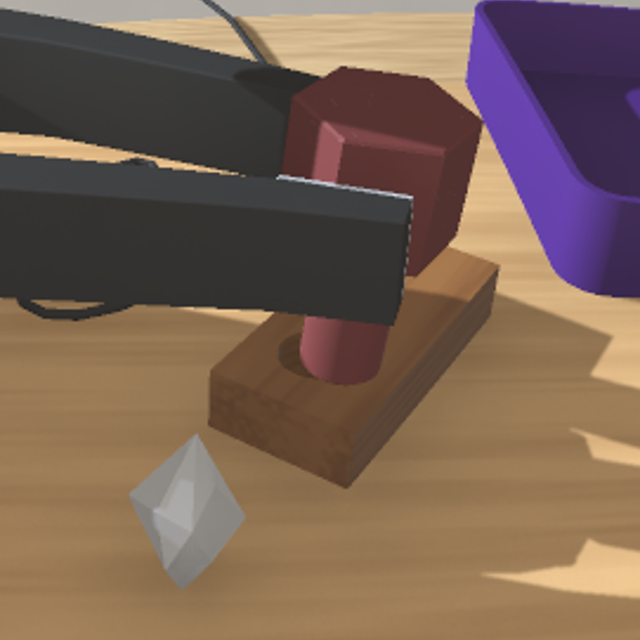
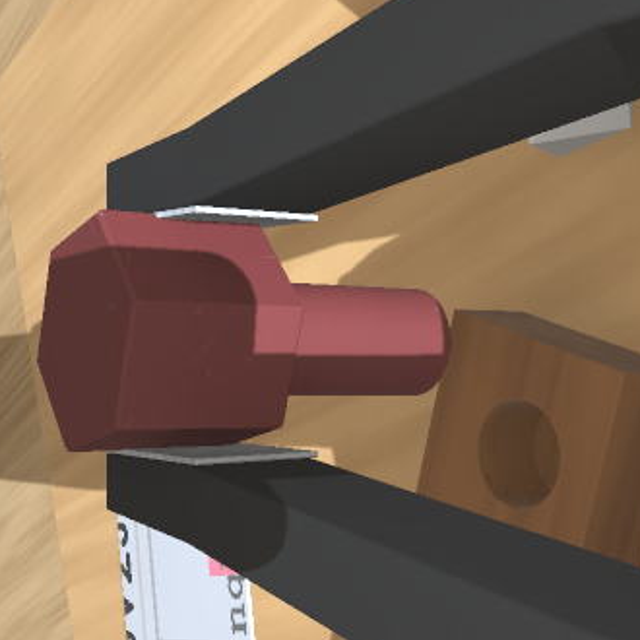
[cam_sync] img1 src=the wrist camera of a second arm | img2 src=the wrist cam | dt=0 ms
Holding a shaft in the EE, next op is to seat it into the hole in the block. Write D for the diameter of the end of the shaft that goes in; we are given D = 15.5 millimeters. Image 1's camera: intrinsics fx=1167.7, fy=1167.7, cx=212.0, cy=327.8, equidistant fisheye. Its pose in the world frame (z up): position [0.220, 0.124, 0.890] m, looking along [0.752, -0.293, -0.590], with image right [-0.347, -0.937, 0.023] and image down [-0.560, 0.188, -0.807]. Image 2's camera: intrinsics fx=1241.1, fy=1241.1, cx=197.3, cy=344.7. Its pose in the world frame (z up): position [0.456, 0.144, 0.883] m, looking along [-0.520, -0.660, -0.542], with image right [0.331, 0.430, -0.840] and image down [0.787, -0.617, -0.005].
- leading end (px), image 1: (339, 361)
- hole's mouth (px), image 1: (315, 354)
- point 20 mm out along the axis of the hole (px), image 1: (323, 273)
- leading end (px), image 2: (420, 342)
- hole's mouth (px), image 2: (517, 454)
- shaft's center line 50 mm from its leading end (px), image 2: (109, 334)
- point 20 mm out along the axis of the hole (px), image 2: (415, 460)
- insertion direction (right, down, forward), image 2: [0.84, 0.00, 0.54]
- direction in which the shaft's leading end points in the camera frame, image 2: [0.88, 0.02, 0.48]
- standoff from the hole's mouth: 12 mm
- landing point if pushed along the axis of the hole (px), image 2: (479, 343)
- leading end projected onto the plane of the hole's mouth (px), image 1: (333, 410)
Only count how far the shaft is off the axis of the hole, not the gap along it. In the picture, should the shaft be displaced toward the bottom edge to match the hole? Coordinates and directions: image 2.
Yes
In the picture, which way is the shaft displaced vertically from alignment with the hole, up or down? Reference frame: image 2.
Up
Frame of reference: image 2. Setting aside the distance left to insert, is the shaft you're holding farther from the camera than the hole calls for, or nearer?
Farther
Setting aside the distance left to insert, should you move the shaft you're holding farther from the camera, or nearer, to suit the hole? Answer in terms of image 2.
Nearer
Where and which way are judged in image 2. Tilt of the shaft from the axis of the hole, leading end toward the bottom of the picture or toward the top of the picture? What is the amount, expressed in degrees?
down, 1°
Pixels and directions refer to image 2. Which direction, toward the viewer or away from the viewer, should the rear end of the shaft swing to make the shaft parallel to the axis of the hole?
toward
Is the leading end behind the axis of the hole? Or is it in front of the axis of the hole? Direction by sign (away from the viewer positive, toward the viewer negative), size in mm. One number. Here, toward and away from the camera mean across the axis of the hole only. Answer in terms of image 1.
-17
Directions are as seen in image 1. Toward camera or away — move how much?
17 mm away from the camera.
